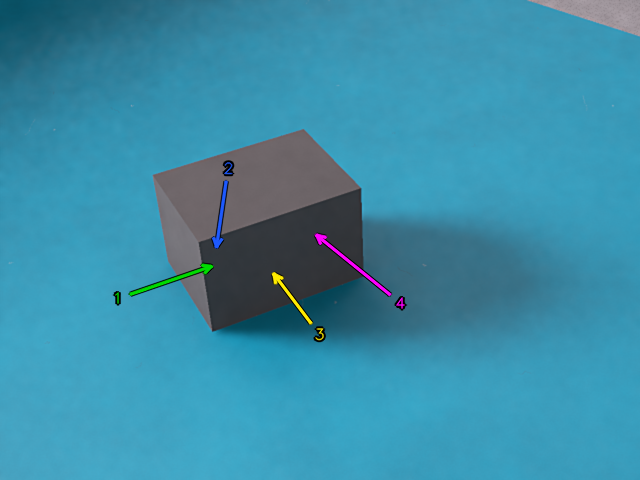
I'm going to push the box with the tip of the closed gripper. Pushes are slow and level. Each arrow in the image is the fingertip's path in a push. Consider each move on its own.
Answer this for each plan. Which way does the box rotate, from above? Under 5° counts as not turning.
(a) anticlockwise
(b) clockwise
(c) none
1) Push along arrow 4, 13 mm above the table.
a
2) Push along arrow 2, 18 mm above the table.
a
